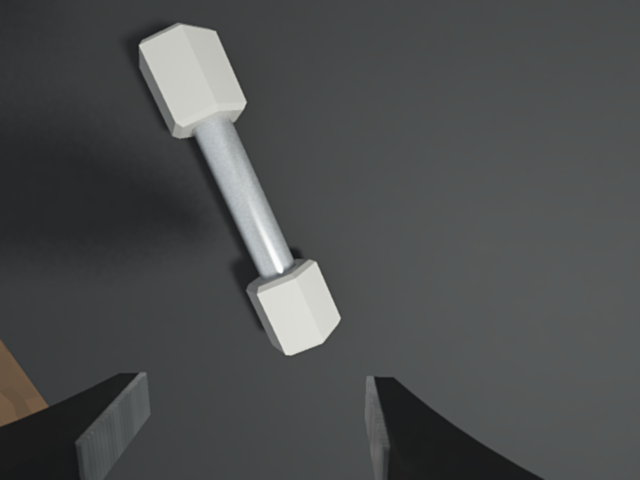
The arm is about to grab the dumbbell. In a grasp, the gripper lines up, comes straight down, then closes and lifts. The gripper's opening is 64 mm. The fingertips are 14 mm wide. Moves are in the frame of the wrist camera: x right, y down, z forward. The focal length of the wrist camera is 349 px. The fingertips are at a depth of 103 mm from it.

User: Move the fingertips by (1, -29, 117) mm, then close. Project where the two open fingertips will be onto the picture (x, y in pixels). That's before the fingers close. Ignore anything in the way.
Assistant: (241, 266) and (343, 267)

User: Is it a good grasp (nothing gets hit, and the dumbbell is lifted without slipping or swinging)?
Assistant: No.

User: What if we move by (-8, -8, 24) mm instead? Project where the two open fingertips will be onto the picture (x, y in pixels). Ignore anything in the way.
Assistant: (159, 343) and (334, 345)

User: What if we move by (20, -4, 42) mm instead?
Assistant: (246, 340) and (401, 342)
